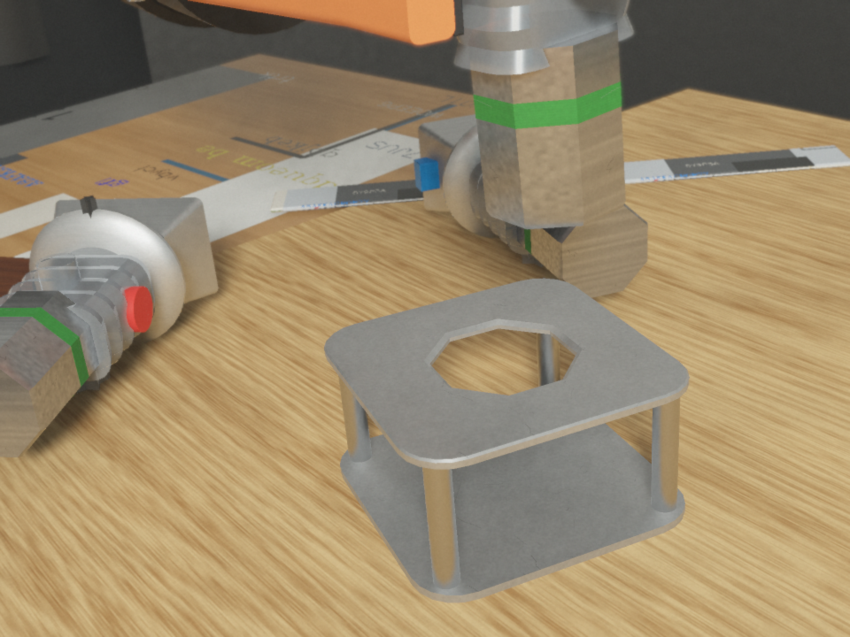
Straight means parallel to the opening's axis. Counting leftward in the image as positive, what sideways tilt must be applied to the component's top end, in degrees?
-3°

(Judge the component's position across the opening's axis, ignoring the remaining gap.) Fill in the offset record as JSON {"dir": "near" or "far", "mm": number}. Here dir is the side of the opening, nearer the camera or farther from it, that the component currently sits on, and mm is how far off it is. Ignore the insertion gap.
{"dir": "far", "mm": 4.3}

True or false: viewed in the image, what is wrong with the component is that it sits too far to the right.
True

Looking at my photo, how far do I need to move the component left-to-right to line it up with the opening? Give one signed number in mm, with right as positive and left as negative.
-11.2 mm

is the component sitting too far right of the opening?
yes
